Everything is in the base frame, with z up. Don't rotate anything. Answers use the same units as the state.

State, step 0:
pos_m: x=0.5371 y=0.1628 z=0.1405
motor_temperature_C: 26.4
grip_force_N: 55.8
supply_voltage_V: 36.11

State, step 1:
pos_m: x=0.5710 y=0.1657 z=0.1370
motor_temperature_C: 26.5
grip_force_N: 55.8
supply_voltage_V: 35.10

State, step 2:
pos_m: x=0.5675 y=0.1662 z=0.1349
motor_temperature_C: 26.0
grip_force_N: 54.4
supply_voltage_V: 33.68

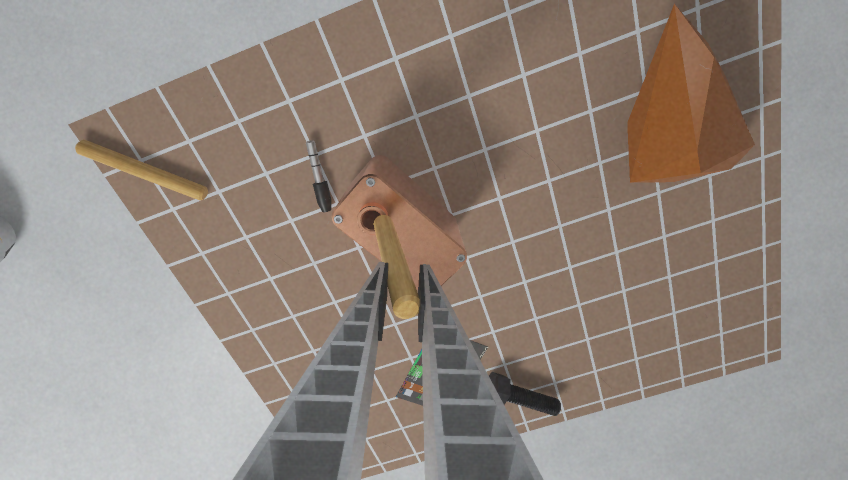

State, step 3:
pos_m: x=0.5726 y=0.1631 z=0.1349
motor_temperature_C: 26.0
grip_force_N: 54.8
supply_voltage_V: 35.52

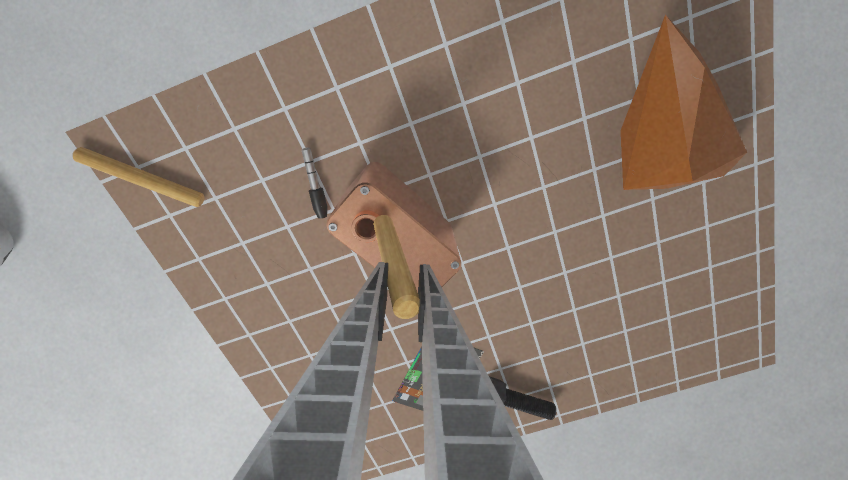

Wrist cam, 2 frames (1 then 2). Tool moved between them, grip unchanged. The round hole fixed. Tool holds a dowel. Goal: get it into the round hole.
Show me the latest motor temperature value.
26.0 C

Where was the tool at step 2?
x=0.5675 y=0.1662 z=0.1349
